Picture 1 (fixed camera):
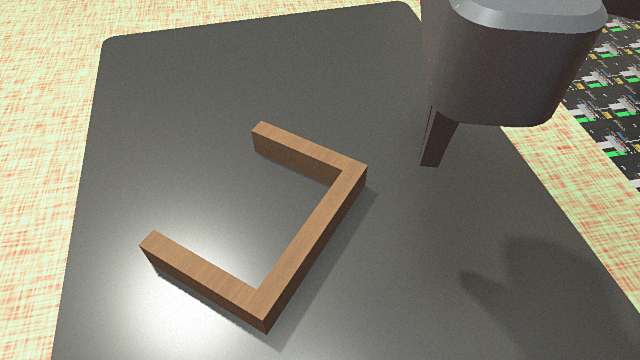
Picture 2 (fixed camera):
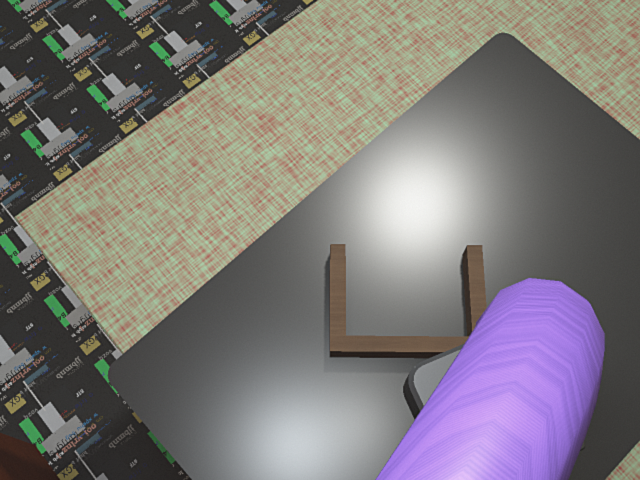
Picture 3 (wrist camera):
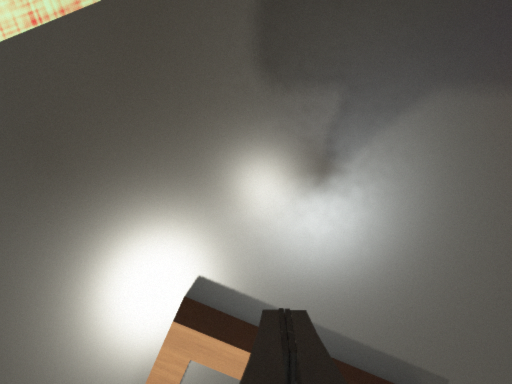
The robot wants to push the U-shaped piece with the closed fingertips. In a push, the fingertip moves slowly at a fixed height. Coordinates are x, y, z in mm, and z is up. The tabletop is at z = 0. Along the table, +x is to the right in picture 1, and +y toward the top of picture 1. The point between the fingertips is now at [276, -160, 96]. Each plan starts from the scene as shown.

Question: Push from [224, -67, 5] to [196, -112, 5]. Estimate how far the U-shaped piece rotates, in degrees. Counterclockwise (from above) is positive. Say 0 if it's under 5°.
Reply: 0

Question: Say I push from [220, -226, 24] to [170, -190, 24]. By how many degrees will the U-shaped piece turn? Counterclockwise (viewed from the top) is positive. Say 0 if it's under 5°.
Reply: -12

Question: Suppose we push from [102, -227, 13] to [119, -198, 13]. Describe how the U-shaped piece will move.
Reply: It slides along with almost no turn.

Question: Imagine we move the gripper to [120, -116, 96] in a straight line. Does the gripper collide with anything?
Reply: No

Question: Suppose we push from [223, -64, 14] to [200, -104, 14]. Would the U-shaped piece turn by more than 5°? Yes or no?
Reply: No

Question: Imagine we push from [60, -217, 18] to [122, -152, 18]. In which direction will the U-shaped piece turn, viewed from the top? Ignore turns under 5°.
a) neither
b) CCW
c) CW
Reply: c

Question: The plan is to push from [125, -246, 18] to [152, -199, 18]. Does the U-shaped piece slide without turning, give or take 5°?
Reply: Yes.

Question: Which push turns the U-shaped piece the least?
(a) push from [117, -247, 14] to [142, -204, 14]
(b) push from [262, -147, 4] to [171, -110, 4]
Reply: (a)

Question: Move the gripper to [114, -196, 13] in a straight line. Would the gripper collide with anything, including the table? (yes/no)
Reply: yes
